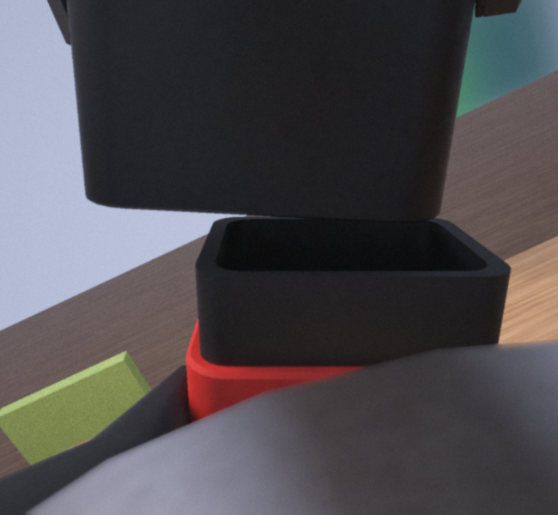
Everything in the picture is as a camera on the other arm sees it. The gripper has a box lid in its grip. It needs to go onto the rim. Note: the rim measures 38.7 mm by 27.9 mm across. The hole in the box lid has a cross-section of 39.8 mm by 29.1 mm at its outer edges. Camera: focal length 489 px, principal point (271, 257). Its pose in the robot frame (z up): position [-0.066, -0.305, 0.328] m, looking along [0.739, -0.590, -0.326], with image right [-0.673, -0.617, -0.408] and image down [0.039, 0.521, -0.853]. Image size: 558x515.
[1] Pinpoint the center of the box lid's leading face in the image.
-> (266, 185)
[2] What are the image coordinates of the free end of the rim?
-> (340, 240)
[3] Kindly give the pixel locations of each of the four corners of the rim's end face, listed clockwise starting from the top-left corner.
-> (215, 216), (444, 216), (524, 276), (189, 276)
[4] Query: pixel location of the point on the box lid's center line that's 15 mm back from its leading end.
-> (270, 75)
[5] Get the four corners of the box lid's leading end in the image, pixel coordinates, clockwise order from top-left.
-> (65, 206), (148, 159), (397, 171), (454, 226)
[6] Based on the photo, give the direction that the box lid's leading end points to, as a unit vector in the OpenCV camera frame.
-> [-0.04, 0.94, 0.35]
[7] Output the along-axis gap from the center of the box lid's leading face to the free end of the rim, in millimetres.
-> 7.2 mm
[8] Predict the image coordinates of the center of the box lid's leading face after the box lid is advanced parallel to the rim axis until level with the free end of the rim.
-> (266, 233)
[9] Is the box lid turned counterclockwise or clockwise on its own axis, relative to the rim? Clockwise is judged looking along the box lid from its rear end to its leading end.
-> clockwise
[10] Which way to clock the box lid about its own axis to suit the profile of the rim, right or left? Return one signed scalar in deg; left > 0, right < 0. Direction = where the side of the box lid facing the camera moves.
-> -2.9
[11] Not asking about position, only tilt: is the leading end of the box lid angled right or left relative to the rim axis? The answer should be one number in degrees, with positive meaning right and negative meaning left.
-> -2.4
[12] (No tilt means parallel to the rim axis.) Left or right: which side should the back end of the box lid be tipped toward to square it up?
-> Left
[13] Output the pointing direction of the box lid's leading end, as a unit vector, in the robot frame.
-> [0.32, 0.31, -0.90]
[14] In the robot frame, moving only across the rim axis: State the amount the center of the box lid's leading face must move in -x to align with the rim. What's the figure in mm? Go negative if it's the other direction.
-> 9.9
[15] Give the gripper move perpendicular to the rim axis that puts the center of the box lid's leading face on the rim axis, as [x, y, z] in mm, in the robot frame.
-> [-9.9, -3.7, -4.2]
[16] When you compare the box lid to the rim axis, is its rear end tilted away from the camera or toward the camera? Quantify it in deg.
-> toward, 1.3 deg
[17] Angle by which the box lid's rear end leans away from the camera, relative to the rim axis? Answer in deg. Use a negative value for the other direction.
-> -1.3
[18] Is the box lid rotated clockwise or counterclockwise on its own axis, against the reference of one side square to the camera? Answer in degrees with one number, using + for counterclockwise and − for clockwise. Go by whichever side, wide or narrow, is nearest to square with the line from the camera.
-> -3.0
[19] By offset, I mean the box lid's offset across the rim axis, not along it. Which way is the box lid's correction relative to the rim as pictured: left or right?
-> Right
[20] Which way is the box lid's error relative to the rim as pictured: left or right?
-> Left
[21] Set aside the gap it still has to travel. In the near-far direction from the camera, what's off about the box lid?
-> It's too far from the camera.
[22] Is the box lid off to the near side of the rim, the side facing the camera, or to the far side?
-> far
